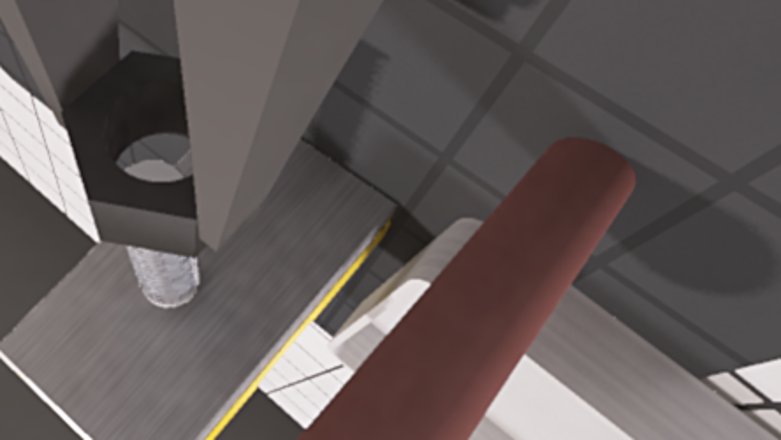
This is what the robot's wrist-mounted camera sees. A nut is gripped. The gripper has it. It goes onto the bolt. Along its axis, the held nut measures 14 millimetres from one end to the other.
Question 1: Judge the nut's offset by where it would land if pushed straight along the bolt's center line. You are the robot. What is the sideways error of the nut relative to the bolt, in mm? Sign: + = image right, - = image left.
+3.0 mm
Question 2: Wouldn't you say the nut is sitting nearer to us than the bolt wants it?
Yes
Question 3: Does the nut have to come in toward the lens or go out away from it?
out
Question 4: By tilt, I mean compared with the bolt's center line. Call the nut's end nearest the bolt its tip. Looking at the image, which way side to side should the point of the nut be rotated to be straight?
Right
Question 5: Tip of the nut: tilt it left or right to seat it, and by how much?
Right by 4°
